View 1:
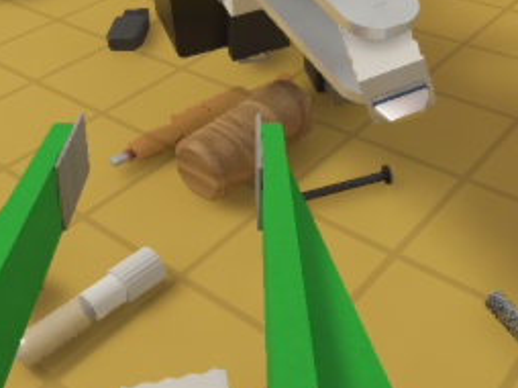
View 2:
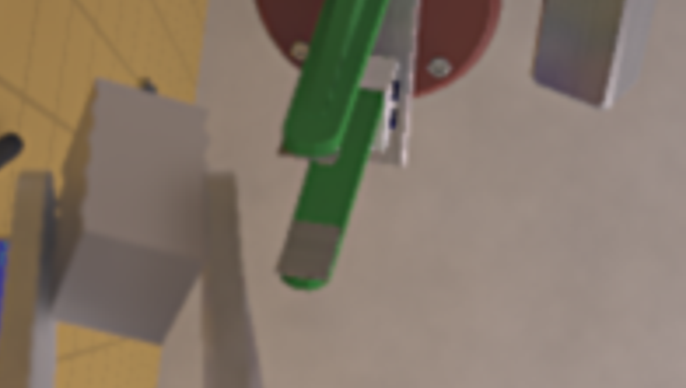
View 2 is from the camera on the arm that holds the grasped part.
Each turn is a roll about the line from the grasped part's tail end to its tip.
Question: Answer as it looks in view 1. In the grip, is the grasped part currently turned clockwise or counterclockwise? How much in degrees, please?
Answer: 19° counterclockwise
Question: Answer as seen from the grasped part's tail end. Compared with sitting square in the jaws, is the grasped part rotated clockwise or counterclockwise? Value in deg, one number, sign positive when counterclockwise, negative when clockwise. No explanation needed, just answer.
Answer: -19
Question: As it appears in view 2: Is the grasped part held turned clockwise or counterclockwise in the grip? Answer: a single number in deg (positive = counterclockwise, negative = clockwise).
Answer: -19
